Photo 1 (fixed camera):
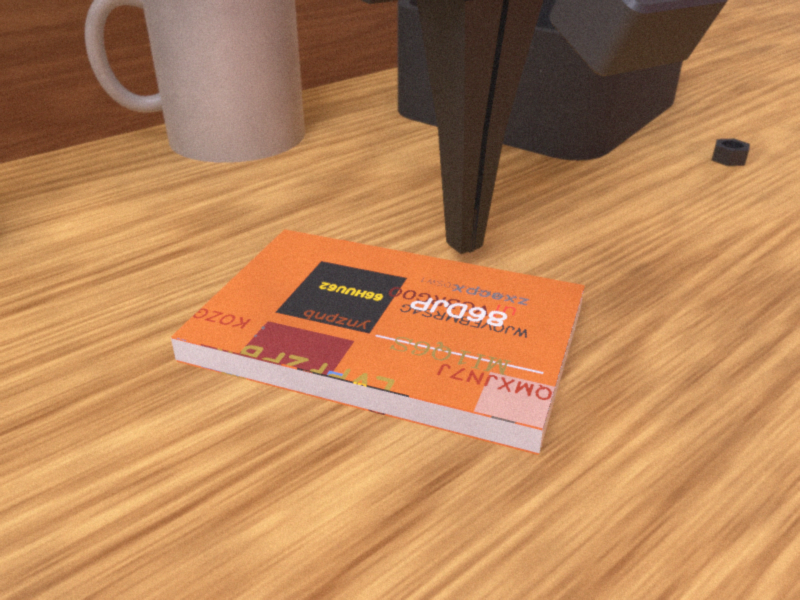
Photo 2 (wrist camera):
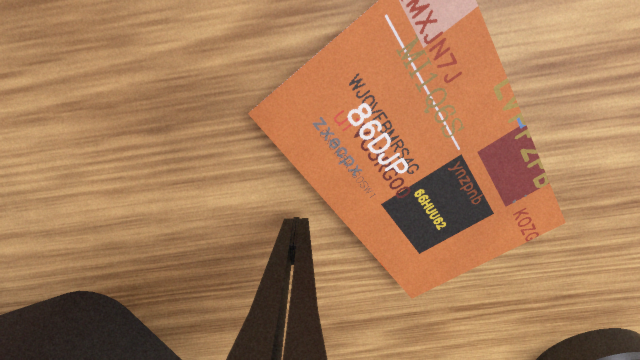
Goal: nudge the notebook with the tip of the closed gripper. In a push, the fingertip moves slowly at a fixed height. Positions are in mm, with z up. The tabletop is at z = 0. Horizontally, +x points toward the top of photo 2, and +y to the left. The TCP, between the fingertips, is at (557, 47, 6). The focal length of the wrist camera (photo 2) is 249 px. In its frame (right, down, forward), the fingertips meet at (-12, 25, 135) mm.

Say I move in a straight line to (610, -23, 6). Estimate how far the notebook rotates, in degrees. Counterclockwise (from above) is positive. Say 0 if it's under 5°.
-29

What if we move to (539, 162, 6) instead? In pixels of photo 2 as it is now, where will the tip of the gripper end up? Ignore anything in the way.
(96, 253)
